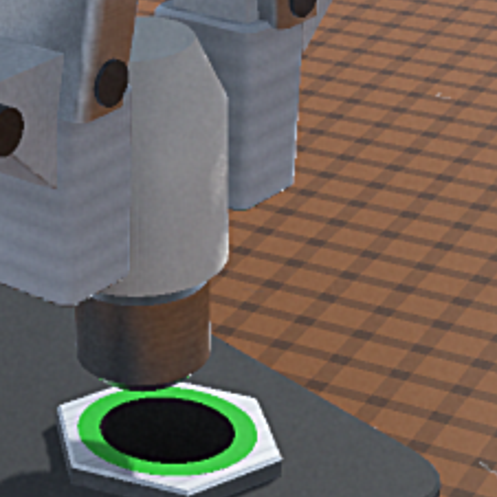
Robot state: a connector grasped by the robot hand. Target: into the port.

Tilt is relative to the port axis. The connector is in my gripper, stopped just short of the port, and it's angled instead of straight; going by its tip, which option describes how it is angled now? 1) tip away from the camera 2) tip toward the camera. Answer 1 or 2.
1
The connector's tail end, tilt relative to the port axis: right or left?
Left
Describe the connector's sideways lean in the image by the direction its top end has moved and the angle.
Left, 4°
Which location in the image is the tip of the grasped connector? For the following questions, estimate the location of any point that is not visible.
[143, 367]
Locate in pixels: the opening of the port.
[167, 429]
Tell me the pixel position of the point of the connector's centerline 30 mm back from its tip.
[136, 116]
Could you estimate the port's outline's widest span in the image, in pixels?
136 px
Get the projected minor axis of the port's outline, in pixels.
67 px
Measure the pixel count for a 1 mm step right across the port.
9.1
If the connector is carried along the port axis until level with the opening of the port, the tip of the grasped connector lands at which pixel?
[140, 427]
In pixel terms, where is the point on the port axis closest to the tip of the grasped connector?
[170, 370]
